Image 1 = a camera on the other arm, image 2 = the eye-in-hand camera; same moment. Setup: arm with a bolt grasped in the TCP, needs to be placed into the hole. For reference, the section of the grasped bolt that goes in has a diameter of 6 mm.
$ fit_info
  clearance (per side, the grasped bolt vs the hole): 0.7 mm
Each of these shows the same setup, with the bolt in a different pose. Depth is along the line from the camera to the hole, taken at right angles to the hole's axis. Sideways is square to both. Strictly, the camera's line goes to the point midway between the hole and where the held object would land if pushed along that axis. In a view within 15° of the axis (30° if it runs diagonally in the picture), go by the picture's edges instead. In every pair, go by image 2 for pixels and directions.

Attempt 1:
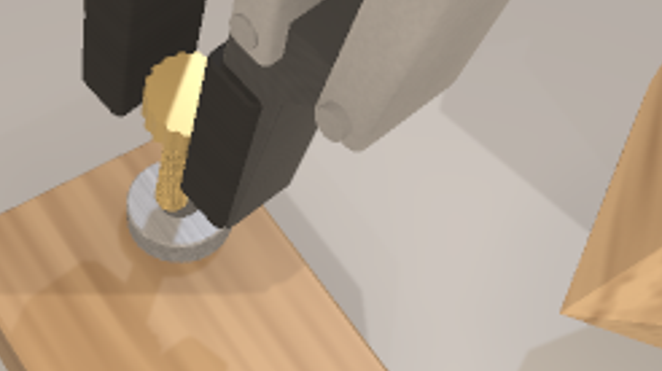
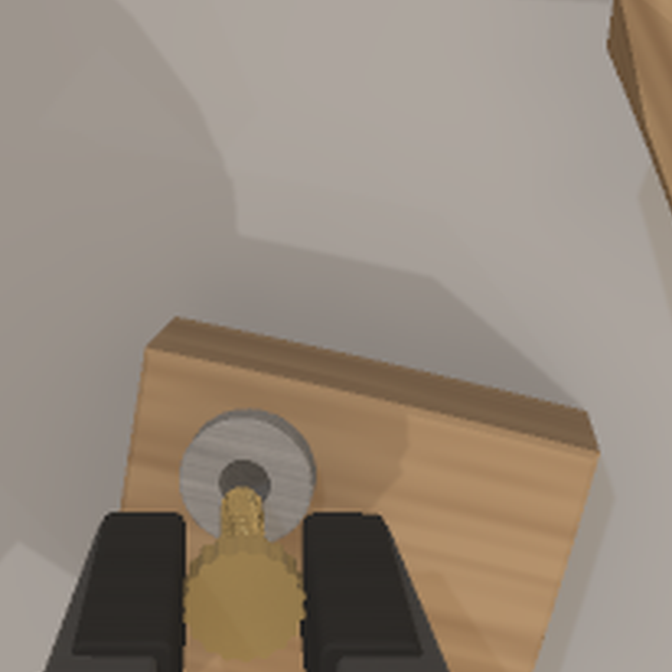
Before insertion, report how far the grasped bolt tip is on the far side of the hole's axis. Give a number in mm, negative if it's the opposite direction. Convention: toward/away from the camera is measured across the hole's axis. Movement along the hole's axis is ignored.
1.9

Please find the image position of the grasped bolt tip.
[241, 506]

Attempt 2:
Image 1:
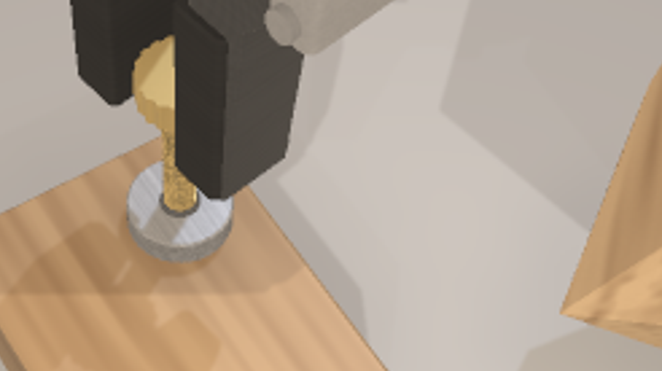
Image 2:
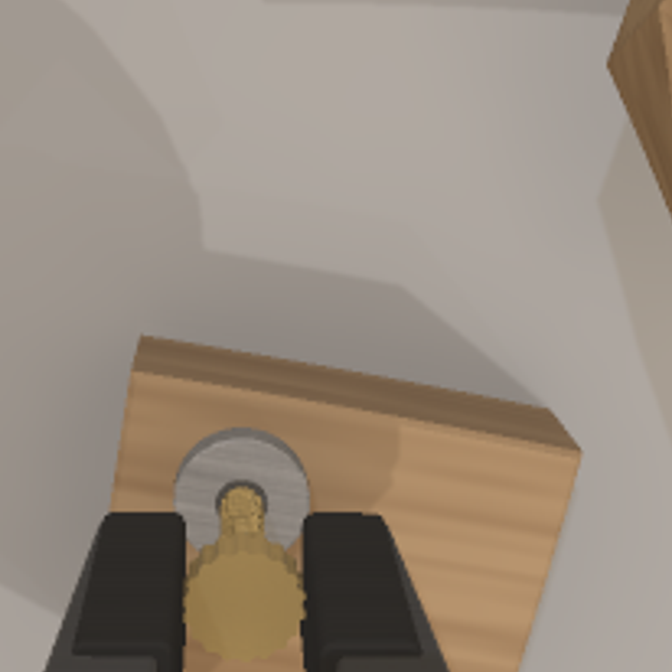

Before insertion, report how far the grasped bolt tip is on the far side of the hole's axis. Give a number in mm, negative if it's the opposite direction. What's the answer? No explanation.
0.0

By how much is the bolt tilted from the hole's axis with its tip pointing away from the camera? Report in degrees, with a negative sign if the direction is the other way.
0

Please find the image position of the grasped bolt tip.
[241, 506]

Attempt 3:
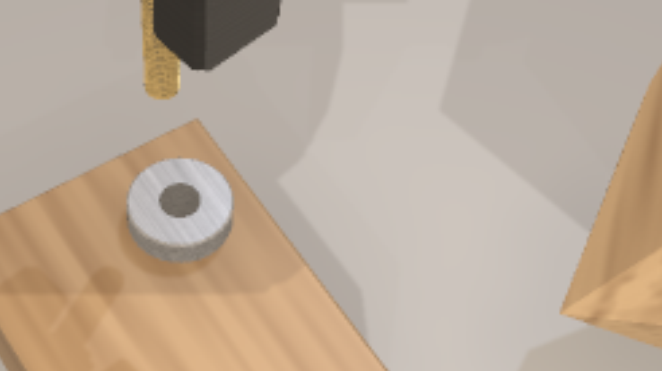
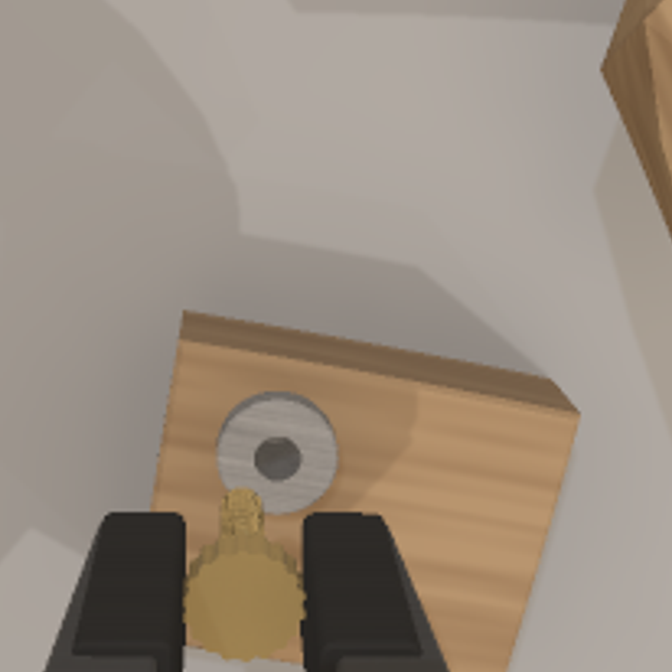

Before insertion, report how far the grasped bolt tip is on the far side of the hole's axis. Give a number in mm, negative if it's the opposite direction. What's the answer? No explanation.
-1.7

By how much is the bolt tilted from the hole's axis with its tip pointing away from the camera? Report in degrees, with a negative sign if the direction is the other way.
0

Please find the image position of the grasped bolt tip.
[241, 506]
